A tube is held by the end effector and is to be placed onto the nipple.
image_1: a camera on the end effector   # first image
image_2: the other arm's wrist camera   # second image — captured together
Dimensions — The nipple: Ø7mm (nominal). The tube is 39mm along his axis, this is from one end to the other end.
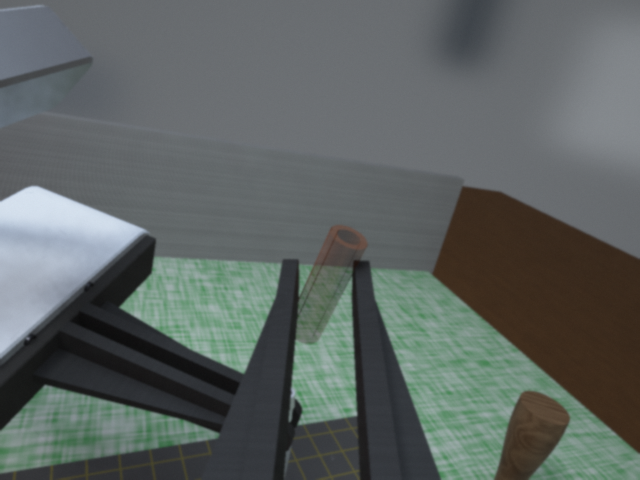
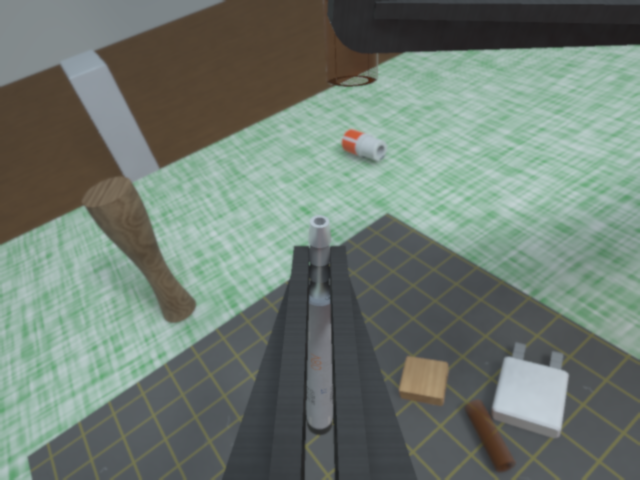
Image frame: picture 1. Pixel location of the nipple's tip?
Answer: (287, 392)
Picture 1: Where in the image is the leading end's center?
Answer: (303, 331)
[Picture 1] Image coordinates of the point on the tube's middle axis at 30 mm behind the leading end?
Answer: (337, 260)
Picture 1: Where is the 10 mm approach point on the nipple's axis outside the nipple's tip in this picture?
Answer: (291, 374)
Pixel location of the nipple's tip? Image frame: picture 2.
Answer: (319, 221)
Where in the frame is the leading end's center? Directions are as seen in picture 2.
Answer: (352, 80)
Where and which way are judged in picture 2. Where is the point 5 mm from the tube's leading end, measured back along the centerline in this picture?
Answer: (351, 57)
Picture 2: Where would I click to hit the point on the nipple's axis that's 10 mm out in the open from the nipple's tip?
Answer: (319, 192)
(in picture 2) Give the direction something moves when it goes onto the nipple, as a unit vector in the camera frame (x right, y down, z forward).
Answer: [0.00, 0.74, 0.67]
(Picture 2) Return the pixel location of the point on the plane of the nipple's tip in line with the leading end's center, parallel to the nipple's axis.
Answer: (345, 215)
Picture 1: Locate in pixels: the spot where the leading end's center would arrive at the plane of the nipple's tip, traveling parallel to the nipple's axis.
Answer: (288, 409)
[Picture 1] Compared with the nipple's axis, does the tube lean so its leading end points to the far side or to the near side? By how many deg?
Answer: Near side, 1 degree
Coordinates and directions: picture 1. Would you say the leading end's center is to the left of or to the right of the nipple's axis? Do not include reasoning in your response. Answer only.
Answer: Right
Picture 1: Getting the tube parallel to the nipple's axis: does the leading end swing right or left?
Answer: Right
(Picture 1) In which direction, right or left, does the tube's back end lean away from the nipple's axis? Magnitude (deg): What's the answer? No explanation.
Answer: Right, 12 degrees
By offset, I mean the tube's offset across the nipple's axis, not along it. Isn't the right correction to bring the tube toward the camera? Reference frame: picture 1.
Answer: No
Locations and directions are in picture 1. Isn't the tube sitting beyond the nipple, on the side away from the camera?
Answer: No
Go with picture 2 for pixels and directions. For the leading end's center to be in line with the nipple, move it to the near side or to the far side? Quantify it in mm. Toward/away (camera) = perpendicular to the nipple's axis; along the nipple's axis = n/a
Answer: Near side, 2.6 mm
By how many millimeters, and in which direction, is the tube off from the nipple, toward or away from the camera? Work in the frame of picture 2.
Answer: 2.6 mm away from the camera
